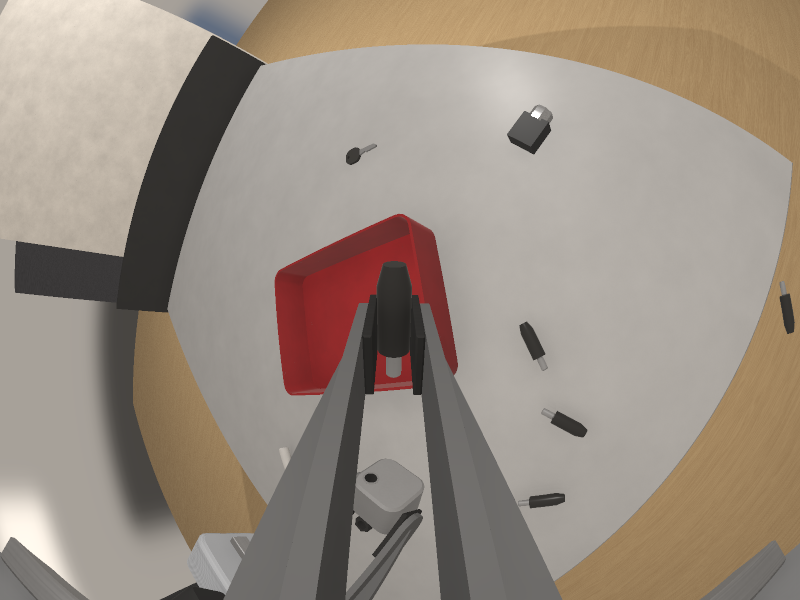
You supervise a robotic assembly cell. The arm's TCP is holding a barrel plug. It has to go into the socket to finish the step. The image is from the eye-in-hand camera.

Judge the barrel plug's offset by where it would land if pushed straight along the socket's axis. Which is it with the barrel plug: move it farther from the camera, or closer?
Move it closer to the camera, 2.9 mm.
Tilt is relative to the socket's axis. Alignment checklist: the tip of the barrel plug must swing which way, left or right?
left
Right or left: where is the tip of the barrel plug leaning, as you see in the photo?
right
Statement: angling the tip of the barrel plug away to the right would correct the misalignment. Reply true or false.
false
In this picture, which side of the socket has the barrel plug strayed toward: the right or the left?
It has strayed toward the right.
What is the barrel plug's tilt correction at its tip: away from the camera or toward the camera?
The tip needs 4.4° toward the camera.
